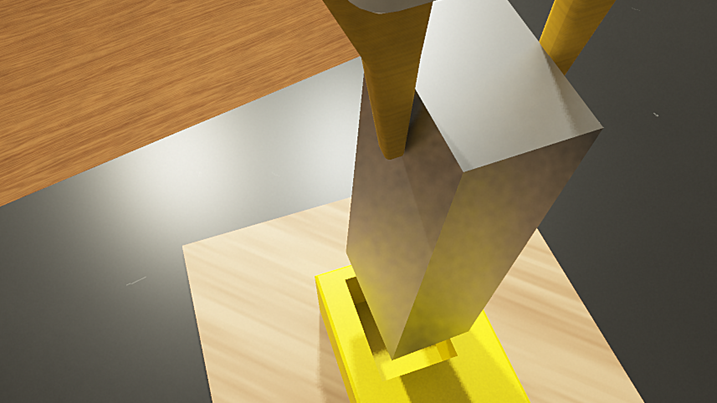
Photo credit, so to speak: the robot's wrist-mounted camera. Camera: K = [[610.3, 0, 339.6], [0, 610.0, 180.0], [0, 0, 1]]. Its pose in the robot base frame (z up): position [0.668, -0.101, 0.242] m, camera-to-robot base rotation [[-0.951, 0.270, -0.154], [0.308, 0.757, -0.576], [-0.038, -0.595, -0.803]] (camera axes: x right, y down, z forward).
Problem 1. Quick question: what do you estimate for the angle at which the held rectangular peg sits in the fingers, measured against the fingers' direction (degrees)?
2

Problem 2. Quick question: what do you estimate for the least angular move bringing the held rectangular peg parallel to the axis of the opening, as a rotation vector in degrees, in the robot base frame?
[5, 3, 0]

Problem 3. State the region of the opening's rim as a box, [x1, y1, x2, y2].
[344, 258, 457, 381]

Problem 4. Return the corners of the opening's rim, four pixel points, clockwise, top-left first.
(344, 279), (413, 258), (457, 355), (382, 381)

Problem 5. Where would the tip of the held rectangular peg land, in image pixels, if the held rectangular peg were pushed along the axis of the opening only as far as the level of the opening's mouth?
(402, 314)

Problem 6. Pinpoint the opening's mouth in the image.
(398, 316)

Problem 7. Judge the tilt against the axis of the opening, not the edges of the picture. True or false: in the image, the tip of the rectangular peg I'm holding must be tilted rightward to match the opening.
True

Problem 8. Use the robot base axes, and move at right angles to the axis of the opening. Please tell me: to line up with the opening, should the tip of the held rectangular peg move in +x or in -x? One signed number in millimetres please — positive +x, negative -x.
+2

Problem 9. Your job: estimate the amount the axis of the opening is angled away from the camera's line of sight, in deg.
24

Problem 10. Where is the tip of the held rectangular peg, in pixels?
(405, 290)

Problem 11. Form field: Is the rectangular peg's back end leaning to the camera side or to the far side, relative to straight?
The back end leans 4° to the camera side.

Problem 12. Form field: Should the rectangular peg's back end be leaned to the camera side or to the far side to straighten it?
The back end should be leaned 4° to the far side.

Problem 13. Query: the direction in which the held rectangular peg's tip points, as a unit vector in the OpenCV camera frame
[-0.04, 0.53, 0.85]

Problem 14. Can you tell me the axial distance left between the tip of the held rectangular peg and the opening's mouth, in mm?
19

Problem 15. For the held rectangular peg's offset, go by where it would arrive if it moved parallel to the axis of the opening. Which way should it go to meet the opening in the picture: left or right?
Left

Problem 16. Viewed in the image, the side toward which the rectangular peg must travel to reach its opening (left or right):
Left

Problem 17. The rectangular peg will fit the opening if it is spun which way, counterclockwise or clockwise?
clockwise

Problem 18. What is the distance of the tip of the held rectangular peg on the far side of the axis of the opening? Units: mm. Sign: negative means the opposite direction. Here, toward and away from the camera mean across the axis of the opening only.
+1

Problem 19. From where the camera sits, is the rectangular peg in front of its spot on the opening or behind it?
behind
